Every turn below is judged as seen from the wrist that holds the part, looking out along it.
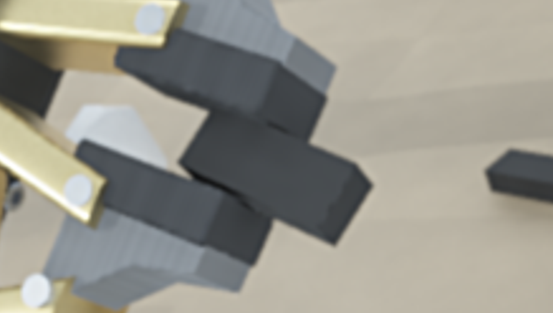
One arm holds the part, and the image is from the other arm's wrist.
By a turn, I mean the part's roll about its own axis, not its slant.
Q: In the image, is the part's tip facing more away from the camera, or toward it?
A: Toward

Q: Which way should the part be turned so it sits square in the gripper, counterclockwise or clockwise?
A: Clockwise
